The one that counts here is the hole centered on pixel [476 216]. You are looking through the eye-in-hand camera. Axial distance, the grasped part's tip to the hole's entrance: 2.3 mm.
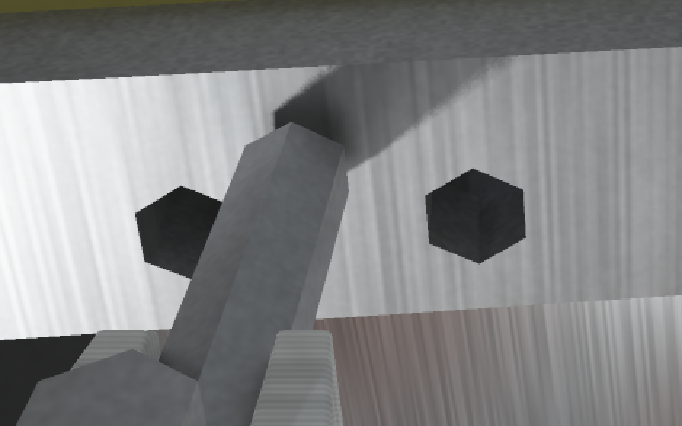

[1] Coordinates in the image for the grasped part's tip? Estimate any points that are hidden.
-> [299, 164]

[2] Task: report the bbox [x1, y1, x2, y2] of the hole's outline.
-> [425, 170, 525, 261]

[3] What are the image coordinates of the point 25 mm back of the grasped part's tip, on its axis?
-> [228, 377]

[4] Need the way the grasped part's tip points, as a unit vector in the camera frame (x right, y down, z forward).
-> [0.00, -0.49, 0.87]

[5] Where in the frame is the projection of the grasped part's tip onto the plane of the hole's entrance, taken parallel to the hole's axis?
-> [302, 151]

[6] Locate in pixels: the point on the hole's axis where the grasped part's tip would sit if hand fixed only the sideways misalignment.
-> [476, 230]

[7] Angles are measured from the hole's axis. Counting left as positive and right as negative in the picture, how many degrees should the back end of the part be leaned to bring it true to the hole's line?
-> -3°

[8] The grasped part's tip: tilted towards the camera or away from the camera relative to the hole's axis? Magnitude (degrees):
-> towards, 6 degrees

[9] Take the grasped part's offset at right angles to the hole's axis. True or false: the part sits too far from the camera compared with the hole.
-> False

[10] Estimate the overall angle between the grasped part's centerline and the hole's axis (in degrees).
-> 6 degrees
